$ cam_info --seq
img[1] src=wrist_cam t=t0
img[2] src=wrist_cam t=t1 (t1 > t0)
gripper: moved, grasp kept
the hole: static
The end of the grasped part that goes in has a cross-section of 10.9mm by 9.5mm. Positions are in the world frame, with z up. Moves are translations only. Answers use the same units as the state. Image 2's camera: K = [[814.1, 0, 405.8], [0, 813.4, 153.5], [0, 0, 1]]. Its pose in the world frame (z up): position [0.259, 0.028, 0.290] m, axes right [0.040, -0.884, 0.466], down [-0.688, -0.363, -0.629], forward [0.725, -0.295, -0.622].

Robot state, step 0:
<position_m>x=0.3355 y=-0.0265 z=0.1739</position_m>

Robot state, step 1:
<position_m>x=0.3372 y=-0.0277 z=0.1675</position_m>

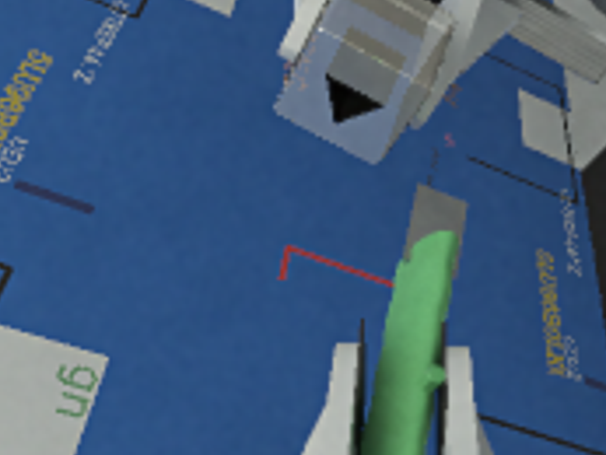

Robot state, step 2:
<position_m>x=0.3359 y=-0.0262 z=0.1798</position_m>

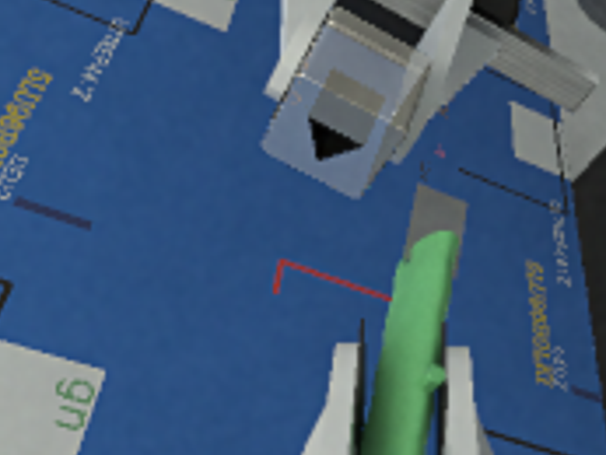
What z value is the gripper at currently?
0.1798 m

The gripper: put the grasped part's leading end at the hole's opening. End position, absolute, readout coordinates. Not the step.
x=0.3409 y=-0.0022 z=0.1793
